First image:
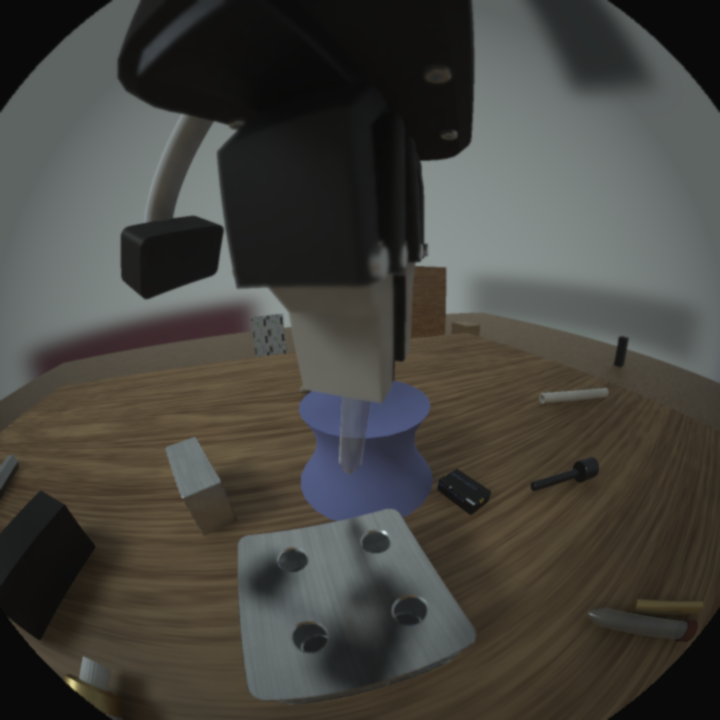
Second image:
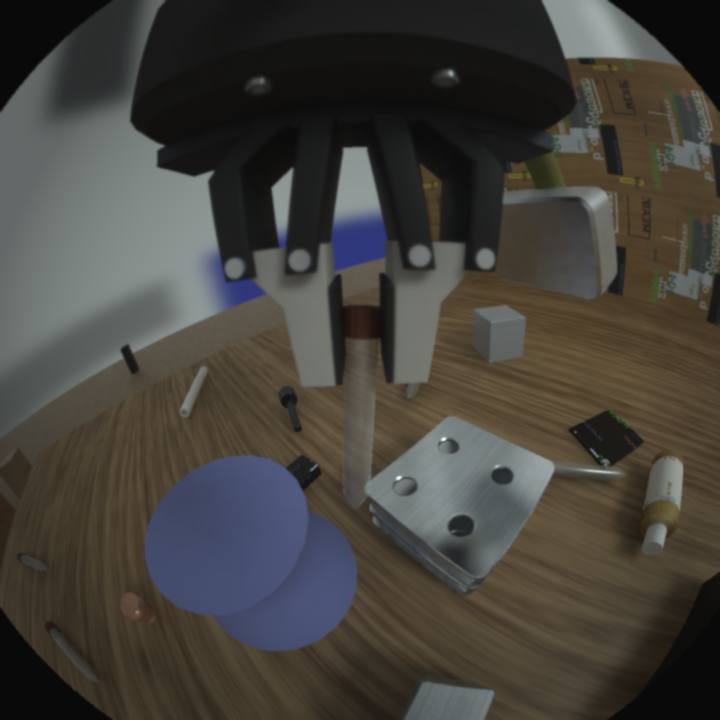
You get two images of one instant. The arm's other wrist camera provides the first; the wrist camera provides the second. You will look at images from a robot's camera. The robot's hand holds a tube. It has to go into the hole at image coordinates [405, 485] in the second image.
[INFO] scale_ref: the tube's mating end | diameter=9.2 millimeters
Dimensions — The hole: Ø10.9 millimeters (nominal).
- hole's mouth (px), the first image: [376, 541]
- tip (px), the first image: [349, 472]
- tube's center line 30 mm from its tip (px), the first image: [353, 424]
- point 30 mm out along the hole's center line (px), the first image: [376, 489]
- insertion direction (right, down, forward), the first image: [0.03, 0.95, 0.30]
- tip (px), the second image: [355, 506]
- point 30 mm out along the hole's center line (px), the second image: [400, 441]
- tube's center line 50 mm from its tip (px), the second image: [360, 385]
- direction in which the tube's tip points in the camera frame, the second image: [-0.03, 0.96, 0.28]
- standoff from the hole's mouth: 16.0 mm
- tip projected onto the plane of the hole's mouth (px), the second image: [362, 524]
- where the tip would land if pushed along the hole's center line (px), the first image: [351, 497]

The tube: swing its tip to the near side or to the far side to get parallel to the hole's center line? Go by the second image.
far side

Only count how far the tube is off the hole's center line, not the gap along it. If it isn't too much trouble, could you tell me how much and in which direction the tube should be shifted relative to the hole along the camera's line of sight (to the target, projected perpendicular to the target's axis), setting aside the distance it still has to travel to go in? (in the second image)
16.4 mm away from the camera

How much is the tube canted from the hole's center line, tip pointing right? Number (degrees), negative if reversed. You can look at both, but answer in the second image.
-13

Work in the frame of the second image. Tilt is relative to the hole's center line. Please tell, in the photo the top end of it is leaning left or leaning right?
right

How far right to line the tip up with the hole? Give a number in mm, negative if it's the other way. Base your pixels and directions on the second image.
21.9

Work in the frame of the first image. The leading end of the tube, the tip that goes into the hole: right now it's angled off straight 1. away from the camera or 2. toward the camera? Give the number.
1

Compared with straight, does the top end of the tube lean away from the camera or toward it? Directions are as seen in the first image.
toward
